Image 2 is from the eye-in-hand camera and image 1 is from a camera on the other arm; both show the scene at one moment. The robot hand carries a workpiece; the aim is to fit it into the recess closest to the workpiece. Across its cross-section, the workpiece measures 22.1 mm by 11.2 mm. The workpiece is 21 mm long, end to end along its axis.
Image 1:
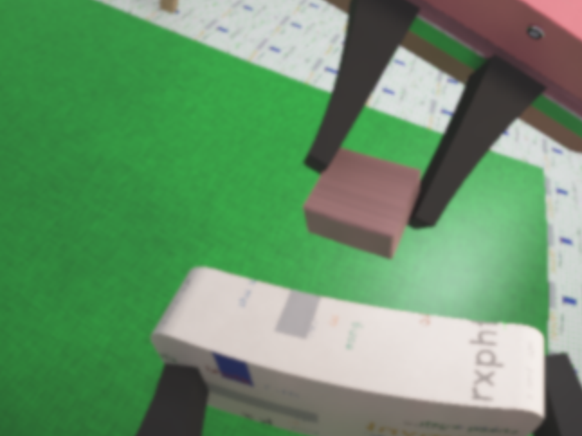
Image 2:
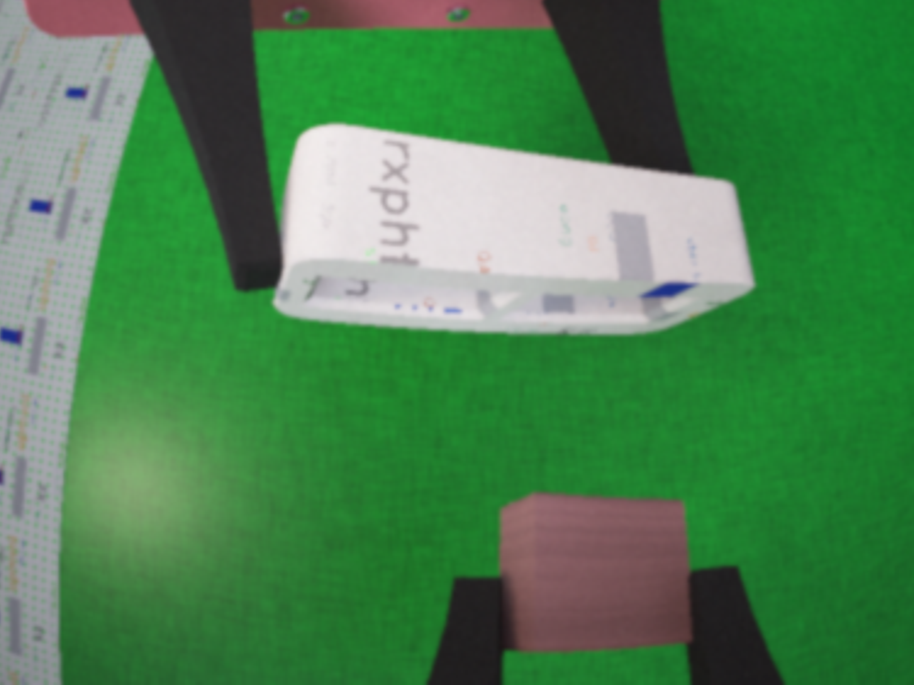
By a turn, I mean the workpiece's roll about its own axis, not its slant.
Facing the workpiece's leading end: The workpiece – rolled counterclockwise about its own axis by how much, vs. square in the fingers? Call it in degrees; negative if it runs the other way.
25
